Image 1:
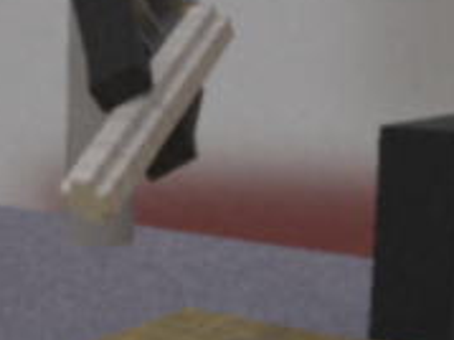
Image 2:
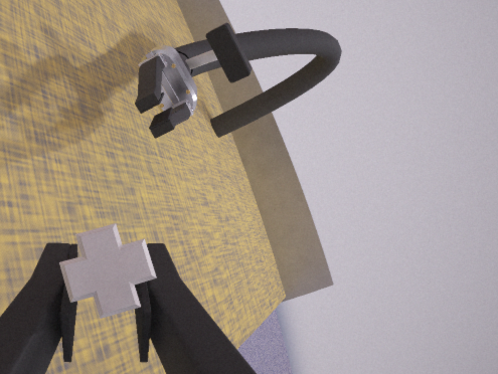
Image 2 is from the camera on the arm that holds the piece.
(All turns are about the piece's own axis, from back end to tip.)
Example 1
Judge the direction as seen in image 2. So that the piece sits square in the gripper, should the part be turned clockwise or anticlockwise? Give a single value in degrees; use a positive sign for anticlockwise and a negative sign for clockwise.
-16
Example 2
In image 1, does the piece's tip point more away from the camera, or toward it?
toward
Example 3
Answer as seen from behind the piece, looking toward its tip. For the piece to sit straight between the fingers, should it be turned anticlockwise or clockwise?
clockwise
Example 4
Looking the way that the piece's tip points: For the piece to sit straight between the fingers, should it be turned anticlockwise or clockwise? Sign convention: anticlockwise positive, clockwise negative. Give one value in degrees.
-16
